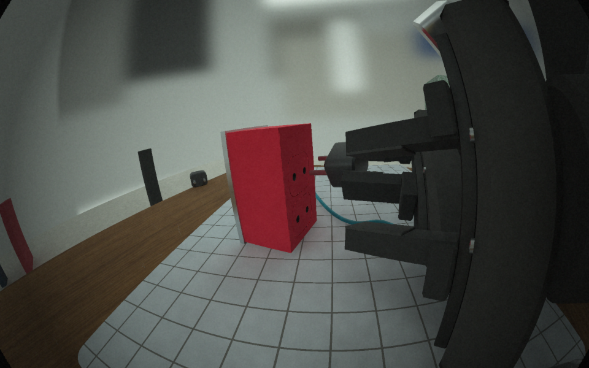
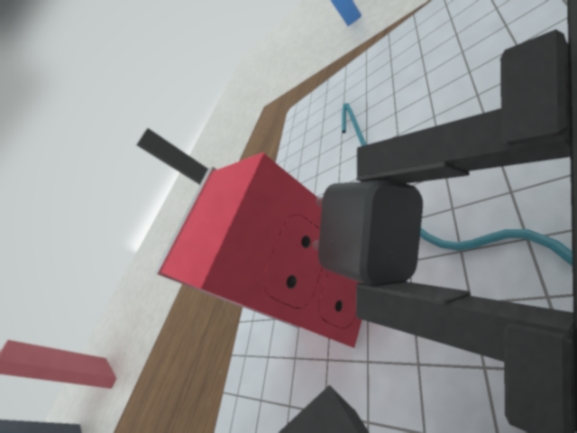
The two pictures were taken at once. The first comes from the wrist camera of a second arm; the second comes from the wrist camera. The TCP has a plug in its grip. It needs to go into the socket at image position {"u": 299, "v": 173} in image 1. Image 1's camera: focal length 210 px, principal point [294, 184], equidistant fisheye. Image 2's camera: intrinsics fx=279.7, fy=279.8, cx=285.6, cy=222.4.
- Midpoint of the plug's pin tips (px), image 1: [314, 165]
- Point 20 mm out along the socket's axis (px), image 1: [324, 174]
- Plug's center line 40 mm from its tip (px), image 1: [360, 163]
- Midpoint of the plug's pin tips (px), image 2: [317, 223]
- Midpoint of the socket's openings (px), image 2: [299, 261]
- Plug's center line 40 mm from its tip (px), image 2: [392, 234]
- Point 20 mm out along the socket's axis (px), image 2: [333, 266]
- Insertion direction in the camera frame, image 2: [-0.63, 0.02, 0.77]
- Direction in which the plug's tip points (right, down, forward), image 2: [-0.49, -0.09, 0.87]
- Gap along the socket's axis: 0.006 m
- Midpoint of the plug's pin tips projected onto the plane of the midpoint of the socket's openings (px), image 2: [308, 223]
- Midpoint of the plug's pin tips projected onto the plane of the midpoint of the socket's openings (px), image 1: [308, 165]
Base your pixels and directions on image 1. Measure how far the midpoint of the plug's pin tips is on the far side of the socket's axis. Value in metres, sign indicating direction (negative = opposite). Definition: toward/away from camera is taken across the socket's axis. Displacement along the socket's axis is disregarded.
0.016
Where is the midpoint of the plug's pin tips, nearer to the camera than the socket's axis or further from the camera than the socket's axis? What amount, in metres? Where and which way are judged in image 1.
Further, 0.016 m
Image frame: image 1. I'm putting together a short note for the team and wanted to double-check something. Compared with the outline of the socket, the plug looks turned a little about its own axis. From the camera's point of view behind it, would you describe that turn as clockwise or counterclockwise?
Counterclockwise
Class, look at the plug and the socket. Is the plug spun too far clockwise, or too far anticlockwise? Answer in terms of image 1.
anticlockwise
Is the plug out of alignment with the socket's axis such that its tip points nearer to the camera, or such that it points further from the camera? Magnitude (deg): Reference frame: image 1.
Further, 10.8 deg
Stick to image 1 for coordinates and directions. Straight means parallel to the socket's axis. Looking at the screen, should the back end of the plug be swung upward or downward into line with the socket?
downward
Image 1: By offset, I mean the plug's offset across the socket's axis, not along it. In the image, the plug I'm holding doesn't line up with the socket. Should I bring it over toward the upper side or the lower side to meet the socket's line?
lower
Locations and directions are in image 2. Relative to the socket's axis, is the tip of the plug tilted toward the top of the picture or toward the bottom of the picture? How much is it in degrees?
Up, 6.6 deg
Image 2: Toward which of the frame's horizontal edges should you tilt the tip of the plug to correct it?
Toward the bottom edge
